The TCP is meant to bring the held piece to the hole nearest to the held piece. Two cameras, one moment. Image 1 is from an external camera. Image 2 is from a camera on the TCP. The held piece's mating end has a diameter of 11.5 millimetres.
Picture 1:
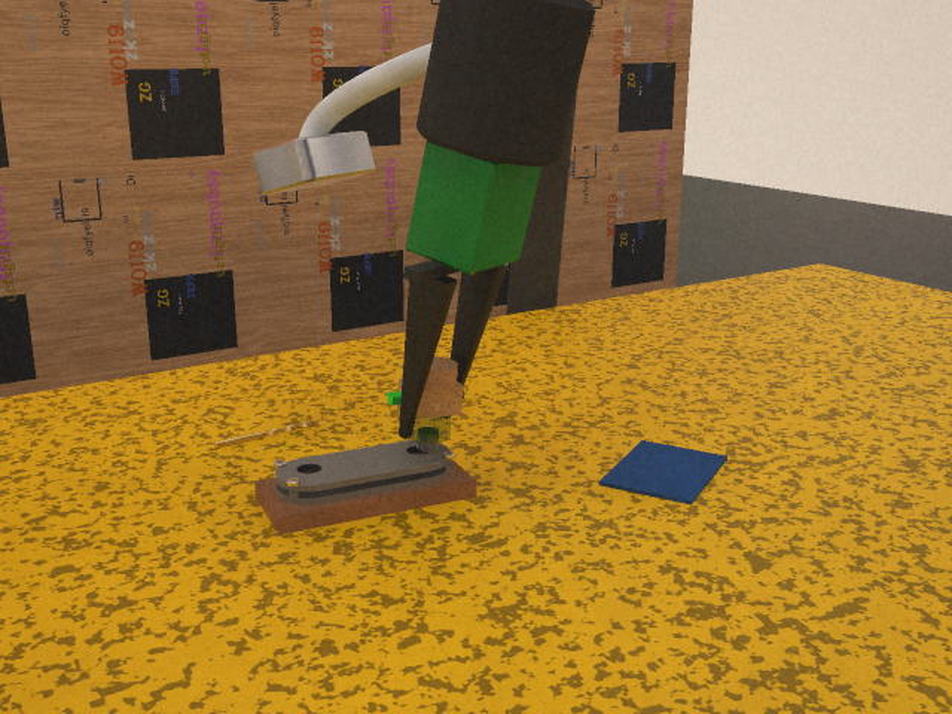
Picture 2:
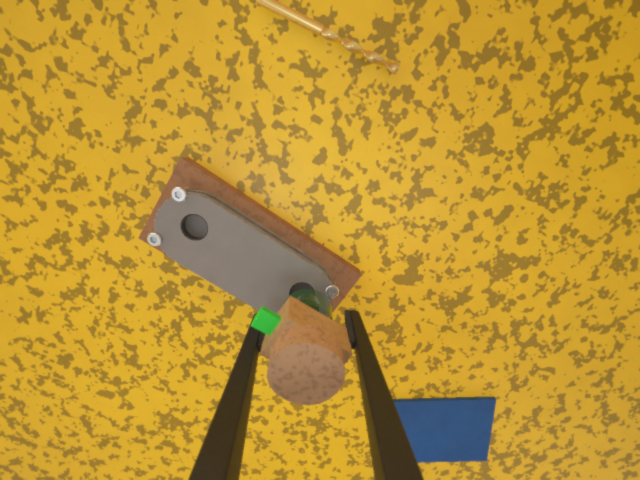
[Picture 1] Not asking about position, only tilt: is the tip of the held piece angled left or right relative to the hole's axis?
Left
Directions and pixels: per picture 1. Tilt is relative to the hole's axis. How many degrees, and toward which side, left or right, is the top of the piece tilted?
4 degrees, right
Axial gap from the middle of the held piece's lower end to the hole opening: 0.0010 m
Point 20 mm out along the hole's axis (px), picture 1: (417, 415)
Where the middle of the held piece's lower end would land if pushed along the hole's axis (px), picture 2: (307, 301)
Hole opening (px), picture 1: (418, 450)
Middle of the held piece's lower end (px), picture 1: (427, 448)
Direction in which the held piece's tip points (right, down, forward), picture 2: [-0.04, -0.32, 0.95]
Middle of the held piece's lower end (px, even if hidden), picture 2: (307, 302)
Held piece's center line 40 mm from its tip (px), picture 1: (431, 378)
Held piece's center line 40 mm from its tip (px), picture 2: (306, 358)
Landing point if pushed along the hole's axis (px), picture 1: (427, 450)
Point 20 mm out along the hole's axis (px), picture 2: (299, 315)
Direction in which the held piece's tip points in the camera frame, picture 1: [-0.06, 0.96, 0.28]
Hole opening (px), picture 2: (302, 294)
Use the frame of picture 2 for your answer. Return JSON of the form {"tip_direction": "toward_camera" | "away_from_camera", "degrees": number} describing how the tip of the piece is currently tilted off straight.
{"tip_direction": "toward_camera", "degrees": 2}
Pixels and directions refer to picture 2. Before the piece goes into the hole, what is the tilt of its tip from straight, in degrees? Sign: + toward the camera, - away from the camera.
+2°
